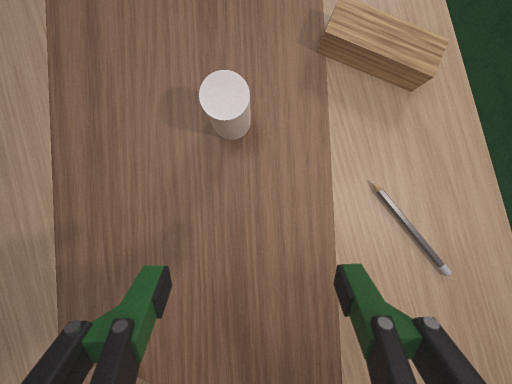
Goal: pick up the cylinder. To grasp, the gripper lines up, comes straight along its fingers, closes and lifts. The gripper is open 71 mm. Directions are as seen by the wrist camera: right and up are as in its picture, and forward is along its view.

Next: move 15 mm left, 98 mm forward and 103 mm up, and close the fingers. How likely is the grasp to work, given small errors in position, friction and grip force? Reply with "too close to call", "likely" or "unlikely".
likely
